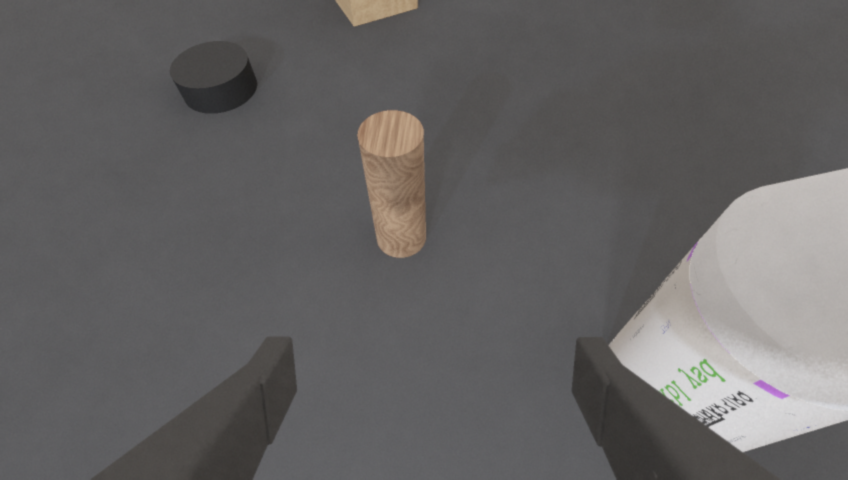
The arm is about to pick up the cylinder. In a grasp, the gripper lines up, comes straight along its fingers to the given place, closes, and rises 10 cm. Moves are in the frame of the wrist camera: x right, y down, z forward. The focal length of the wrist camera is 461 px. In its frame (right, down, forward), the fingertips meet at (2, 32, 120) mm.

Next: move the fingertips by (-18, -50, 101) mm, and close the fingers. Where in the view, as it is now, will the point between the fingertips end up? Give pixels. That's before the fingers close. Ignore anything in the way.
(390, 203)

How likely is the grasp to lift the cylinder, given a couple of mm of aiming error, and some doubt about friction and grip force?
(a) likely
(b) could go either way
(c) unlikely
c

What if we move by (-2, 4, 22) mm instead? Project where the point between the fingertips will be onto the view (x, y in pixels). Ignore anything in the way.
(424, 357)

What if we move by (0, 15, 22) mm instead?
(431, 392)
